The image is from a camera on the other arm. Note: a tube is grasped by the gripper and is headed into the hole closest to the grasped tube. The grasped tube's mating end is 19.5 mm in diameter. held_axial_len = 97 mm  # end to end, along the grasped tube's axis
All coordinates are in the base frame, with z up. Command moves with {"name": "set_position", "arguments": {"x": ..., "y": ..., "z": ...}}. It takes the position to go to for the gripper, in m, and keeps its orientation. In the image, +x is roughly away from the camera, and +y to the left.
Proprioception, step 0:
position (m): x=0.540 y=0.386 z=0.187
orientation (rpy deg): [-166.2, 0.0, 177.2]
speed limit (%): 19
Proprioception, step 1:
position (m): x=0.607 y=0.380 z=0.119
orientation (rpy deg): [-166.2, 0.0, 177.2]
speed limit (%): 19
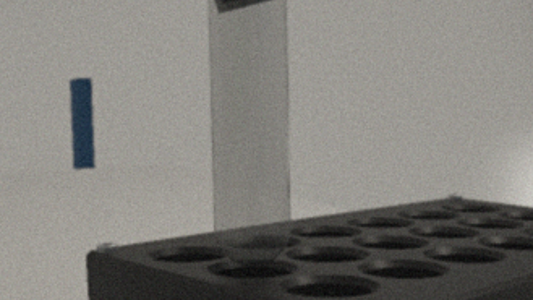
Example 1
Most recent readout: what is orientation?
[-166.2, 0.0, 177.2]
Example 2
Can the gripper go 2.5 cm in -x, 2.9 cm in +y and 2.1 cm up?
{"name": "set_position", "arguments": {"x": 0.582, "y": 0.409, "z": 0.140}}
